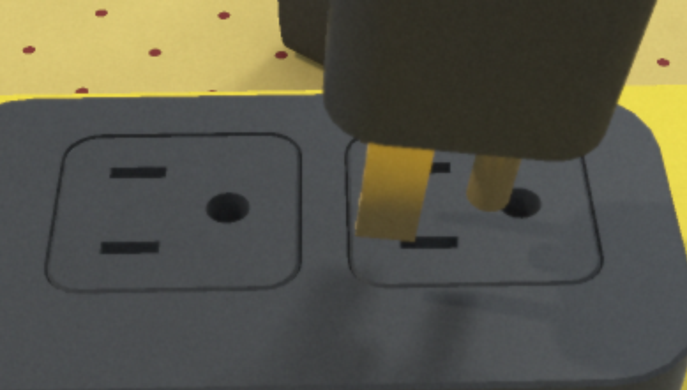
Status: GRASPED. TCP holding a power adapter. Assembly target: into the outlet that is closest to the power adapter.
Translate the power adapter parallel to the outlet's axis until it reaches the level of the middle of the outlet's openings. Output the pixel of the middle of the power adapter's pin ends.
x=429, y=253
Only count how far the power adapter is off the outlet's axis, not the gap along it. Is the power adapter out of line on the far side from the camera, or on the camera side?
On the camera side, 8.7 mm.
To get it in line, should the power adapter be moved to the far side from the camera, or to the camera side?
To the far side from the camera, 8.7 mm.
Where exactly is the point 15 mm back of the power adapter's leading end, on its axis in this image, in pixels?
x=455, y=96
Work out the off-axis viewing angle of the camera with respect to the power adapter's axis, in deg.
39.3
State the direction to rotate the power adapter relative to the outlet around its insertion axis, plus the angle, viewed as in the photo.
counterclockwise, 3.4°
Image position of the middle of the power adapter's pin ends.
x=433, y=192
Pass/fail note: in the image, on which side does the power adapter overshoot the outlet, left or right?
Left
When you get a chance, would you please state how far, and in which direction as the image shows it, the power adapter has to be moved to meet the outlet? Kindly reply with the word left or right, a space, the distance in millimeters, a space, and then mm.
right 4.2 mm
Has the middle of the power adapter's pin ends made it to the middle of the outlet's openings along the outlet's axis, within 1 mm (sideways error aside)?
no
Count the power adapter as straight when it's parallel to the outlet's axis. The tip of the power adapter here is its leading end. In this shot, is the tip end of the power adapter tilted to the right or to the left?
It's tilted to the left.
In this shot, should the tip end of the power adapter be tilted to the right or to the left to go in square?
It should be tilted to the right.
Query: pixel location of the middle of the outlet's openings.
x=469, y=203
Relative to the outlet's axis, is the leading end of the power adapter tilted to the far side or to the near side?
far side
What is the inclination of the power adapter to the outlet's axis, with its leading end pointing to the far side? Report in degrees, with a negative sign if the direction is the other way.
8.4
